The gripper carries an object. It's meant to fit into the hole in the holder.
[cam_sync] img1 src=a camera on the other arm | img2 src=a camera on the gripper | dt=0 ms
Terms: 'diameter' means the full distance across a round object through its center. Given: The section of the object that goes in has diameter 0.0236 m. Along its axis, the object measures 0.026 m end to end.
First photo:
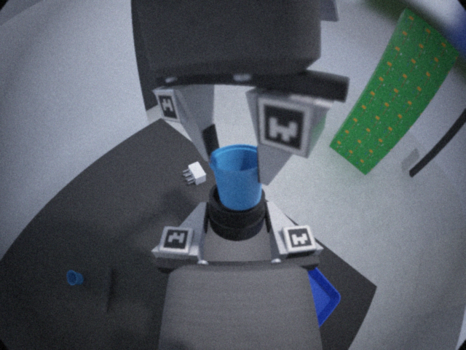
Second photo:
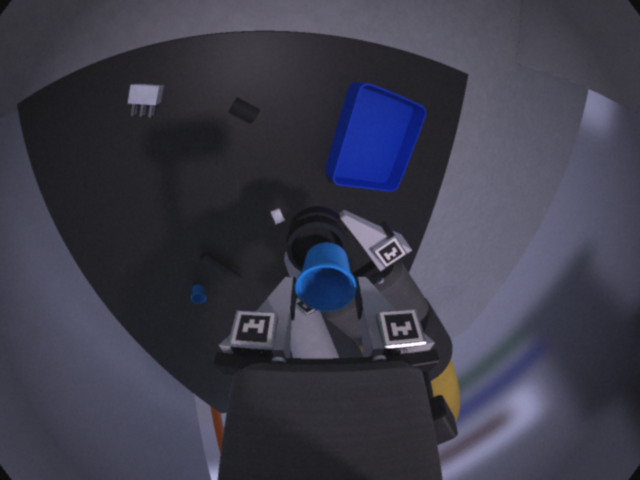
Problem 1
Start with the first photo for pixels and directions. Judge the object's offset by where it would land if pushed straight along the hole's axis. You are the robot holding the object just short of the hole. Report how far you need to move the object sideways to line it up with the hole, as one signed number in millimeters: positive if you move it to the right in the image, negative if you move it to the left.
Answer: -2 mm
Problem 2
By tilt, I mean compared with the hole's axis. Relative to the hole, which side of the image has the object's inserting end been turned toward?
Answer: Right
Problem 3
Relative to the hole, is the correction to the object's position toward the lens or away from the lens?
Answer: Away from the lens
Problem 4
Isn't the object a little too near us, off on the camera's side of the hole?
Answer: Yes
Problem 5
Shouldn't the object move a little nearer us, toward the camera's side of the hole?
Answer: No
